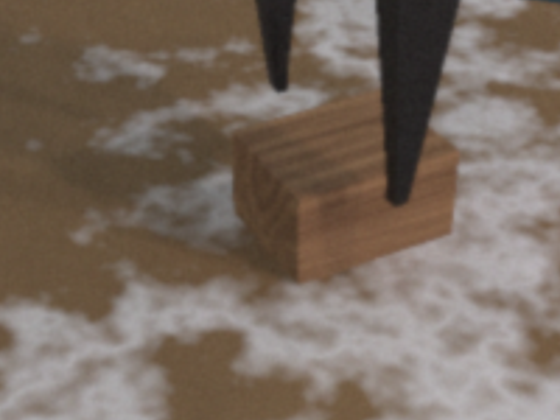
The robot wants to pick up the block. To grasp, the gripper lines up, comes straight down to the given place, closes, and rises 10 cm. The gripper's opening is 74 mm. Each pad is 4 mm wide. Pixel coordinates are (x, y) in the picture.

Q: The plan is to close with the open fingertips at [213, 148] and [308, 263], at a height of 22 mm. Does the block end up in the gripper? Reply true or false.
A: false
